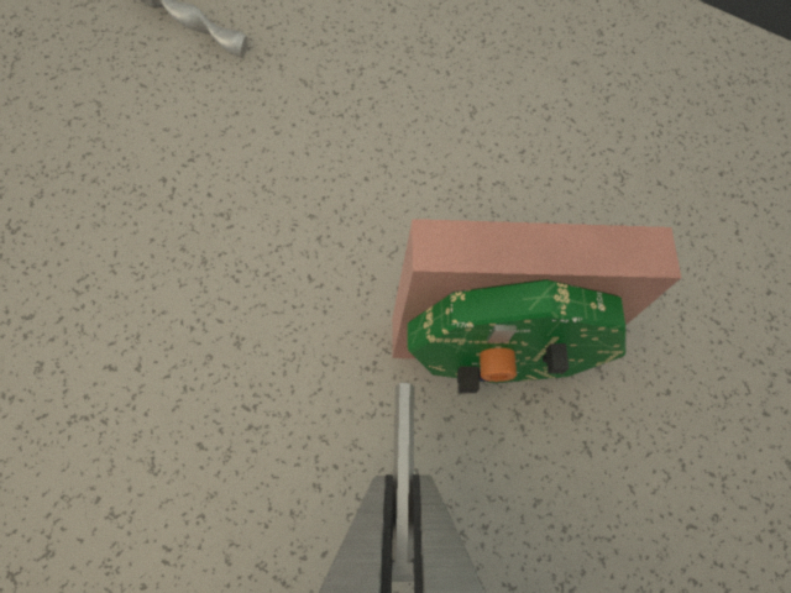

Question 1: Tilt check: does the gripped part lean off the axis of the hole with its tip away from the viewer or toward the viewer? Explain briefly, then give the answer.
If it were straight, the gripped part would be seen about 75° from end-on
It's seen about 69° from end-on
Its tail end leans 75 - 69 = 6° toward the viewer, so its tip points away from the viewer
Answer: away

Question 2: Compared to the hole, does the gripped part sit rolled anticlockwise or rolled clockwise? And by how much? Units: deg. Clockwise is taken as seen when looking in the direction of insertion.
Unclear from this view: probably between 15 deg clockwise and 15 deg anticlockwise. I'd look again from closer, or from another side.

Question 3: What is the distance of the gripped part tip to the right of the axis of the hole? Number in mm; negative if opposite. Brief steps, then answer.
Tip at [404, 385], hole at [498, 377]
Gap along the axis ≈ 6.2 mm
Pushed straight in, it lands at [404, 360]
Its miss has a component of 93.3 px to the left
Scale that way ≈ 3.9 px/mm
Offset = 93.3 / 3.9 = 23.9 mm
Answer: -23.9

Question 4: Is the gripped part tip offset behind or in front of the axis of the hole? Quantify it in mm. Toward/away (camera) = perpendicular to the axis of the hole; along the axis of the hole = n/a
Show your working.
Tip at [404, 385], hole at [498, 377]
Gap along the axis ≈ 6.2 mm
Pushed straight in, it lands at [404, 360]
Its miss has a component of 20.0 px toward the viewer
Scale that way ≈ 1.1 px/mm
Offset = 20.0 / 1.1 = 18.2 mm
Answer: in front, 18.2 mm

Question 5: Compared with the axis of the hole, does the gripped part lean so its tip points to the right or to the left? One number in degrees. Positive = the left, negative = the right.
-1

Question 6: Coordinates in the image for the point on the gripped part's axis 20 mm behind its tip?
[403, 468]

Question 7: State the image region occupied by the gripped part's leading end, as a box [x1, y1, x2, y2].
[395, 382, 413, 388]

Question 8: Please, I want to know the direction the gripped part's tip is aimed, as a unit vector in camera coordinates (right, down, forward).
[0.02, -0.88, 0.48]

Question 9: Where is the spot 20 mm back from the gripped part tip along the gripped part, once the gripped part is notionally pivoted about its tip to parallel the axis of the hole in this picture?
[406, 469]

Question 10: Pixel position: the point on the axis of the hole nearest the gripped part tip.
[500, 400]

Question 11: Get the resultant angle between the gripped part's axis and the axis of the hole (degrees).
6 deg
